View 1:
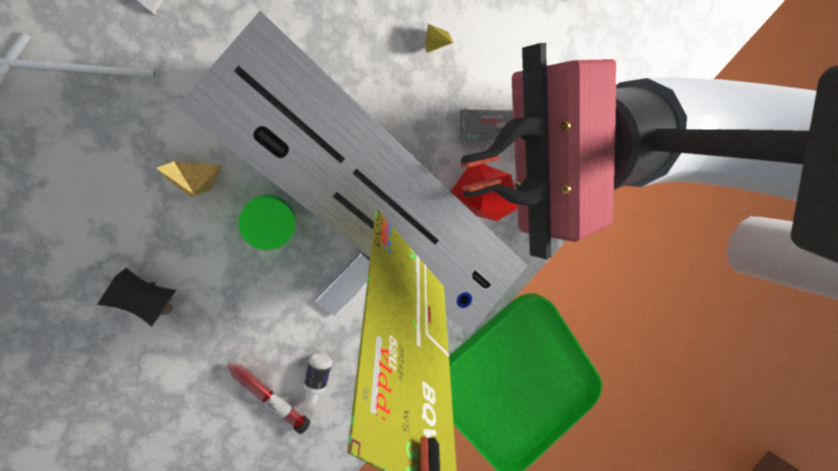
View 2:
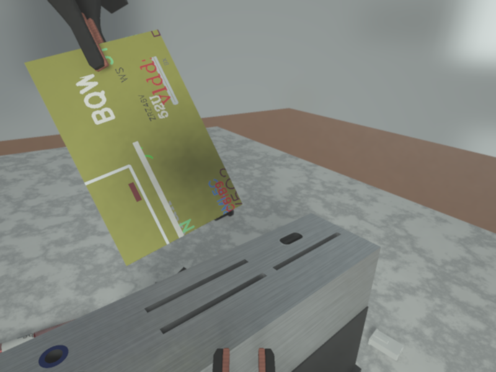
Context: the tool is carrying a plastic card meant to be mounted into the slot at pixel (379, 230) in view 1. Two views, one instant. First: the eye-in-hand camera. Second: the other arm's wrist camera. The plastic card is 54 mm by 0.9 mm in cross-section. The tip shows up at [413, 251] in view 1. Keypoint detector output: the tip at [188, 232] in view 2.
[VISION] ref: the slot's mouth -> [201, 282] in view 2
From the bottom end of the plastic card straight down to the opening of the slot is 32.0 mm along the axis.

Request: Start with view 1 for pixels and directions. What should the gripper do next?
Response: Tilt the plastic card's tail end 14.8° to the right and 29.8° toward the top of the picture, pivoting on its tip. Twist it 12.4° anticlockwise, as seen from its tail end. Move the plastic card 8 mm to the left and 3 mm toward the top of the picture. Then guide it straight in.
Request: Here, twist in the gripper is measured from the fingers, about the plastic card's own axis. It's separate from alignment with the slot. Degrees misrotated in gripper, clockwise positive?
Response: -31.3°
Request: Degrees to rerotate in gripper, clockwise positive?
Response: +31.3°
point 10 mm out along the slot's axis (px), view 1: [383, 235]
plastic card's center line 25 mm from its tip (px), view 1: [412, 298]
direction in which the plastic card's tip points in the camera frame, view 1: [-0.01, -0.68, 0.73]
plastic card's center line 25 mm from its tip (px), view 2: [162, 179]
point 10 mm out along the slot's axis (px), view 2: [201, 265]
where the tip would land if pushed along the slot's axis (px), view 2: [191, 293]
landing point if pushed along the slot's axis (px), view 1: [394, 235]
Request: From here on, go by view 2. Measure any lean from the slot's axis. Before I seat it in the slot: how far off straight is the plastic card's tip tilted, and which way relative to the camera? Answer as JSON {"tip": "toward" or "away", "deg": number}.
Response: {"tip": "toward", "deg": 25.0}
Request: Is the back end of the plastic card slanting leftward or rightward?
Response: It slants leftward.
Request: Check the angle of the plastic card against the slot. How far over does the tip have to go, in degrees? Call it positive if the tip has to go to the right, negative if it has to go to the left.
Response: -23.8°
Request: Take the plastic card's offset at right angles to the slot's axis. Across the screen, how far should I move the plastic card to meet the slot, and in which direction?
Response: 5 mm to the right
